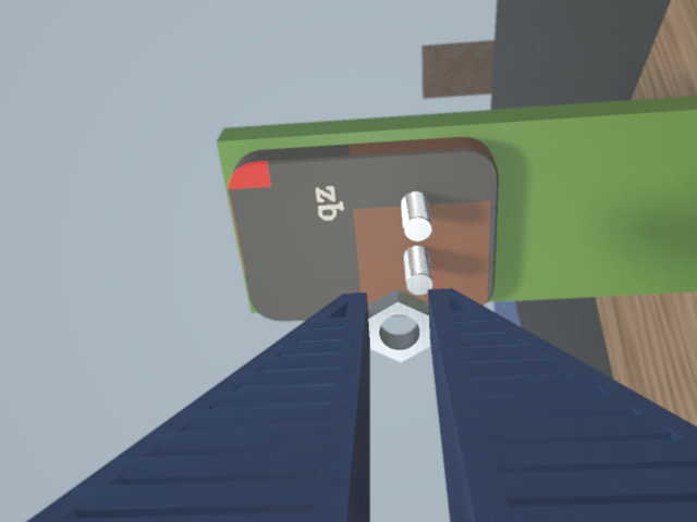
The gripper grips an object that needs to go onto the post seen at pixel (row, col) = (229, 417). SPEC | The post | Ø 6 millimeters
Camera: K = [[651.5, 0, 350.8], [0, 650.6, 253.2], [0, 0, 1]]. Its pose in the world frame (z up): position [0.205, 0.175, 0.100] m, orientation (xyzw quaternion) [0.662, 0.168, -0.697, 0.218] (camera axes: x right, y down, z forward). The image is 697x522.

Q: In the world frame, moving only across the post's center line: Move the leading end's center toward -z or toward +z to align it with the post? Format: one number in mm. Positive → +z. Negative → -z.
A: -5.0
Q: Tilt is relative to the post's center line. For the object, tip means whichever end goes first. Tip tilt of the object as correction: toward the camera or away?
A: As correction, the tip should be tilted 9° toward the camera.
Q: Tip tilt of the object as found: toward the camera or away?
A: As found, the tip is tilted 9° away from the camera.
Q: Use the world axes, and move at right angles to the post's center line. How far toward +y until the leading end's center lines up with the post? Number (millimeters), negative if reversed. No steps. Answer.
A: -0.4
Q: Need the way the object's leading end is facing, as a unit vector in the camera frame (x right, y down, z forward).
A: [0.04, -0.39, 0.92]
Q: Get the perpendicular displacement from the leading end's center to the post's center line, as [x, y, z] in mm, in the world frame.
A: [0.0, -0.4, -5.0]
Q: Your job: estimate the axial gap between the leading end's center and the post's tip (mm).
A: 30.0 mm
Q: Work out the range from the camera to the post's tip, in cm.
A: 13.6 cm
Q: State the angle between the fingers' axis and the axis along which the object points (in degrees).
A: 2°
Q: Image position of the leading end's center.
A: (398, 317)
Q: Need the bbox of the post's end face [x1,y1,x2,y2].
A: [404, 217, 431, 241]
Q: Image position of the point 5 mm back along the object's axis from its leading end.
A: (399, 332)
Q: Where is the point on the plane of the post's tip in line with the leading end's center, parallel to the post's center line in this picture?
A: (393, 229)
